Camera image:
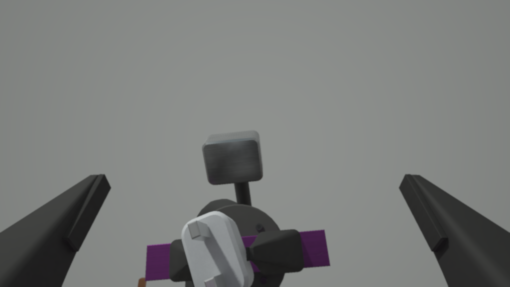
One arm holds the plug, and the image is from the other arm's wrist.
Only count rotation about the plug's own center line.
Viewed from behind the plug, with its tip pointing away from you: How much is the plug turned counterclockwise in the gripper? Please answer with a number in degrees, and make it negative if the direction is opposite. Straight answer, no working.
-17.1

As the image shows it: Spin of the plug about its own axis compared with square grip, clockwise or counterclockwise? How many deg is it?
17.1° counterclockwise

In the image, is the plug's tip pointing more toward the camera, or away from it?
toward

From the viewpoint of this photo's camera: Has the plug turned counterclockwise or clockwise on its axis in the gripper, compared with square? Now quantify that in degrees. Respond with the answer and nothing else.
17.1° counterclockwise

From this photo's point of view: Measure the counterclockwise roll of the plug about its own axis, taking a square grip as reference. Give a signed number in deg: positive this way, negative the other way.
17.1
